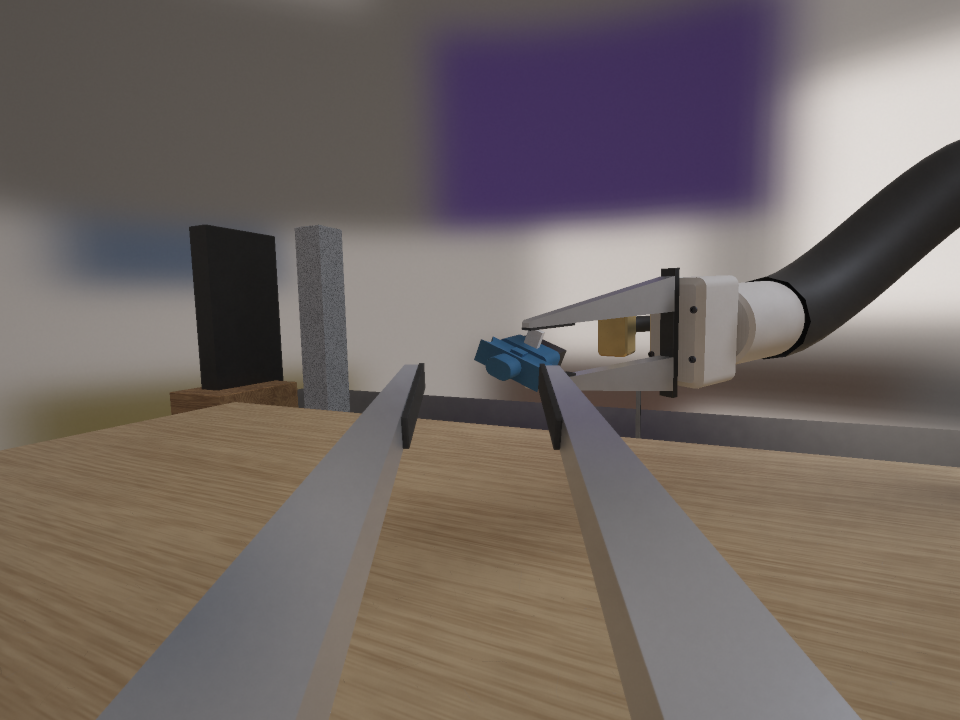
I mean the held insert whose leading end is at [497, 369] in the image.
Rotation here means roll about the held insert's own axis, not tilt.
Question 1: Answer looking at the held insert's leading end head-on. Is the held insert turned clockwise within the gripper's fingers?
yes
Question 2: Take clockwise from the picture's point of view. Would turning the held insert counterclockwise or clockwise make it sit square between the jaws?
counterclockwise
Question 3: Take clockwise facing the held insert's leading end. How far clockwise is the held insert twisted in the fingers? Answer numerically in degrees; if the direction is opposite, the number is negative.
23
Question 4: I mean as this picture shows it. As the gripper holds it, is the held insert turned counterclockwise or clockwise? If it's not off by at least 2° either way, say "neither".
clockwise
